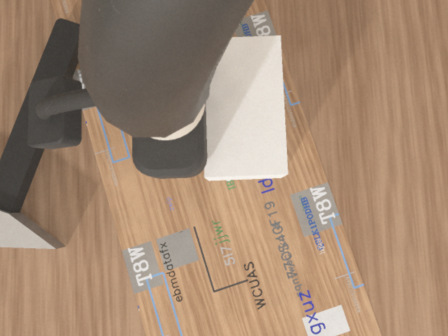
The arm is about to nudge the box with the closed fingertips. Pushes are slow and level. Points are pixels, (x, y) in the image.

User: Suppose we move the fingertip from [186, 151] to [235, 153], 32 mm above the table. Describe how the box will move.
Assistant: It slides, and turns counterclockwise by about 20° (seen from above).
